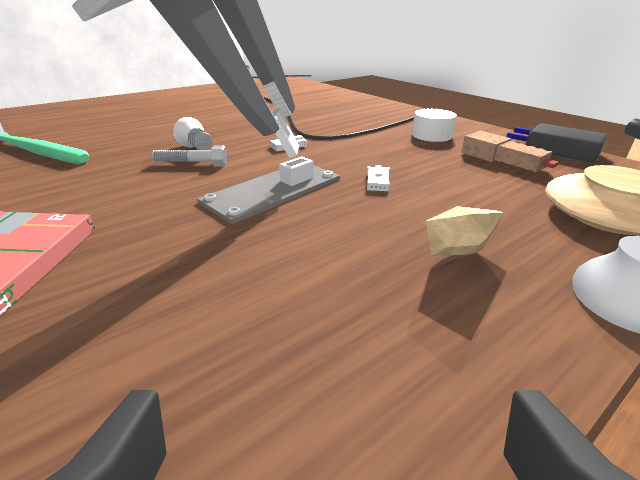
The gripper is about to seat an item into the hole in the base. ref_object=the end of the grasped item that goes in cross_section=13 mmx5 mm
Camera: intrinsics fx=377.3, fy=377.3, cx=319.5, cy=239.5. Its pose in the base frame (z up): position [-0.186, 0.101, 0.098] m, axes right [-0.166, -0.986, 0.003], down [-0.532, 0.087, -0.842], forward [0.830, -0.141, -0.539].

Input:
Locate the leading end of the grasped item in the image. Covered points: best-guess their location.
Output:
(294, 152)

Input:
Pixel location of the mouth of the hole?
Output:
(296, 162)

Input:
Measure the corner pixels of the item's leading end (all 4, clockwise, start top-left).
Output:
(292, 149), (299, 146), (297, 155), (289, 158)

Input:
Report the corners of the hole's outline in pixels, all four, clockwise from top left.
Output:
(284, 163), (301, 158), (307, 160), (291, 166)

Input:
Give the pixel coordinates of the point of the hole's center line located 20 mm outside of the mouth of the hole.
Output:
(295, 129)

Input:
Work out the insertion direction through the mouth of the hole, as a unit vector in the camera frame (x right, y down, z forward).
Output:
[0.00, 0.84, 0.54]

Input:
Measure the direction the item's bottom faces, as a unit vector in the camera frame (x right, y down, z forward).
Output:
[0.44, 0.72, 0.54]

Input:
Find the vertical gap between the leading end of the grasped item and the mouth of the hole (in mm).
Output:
6.8

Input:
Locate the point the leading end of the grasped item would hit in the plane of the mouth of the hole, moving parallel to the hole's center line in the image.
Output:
(295, 163)

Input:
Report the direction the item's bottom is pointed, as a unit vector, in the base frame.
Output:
[0.00, -0.44, -0.90]

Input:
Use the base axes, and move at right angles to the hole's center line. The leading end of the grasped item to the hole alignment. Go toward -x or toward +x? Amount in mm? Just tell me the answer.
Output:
1.5 mm +x

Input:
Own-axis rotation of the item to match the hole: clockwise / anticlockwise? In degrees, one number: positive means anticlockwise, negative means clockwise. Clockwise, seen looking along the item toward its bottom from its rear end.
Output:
-39

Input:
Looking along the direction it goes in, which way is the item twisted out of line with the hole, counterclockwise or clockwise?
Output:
It's twisted 39° counterclockwise out of line.

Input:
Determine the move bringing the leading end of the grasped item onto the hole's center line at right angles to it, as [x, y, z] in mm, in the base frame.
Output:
[1.5, -1.0, 0.0]

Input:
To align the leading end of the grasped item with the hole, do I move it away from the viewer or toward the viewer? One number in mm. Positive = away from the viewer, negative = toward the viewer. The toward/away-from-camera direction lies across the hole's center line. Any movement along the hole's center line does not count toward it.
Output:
1.6

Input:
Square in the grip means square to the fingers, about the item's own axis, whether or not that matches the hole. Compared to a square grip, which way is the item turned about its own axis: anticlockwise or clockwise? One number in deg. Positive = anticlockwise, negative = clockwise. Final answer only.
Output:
18

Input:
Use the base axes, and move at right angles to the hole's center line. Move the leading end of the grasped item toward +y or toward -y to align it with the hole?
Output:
-y

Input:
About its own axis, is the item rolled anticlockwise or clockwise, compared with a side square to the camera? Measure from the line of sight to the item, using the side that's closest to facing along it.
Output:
Clockwise
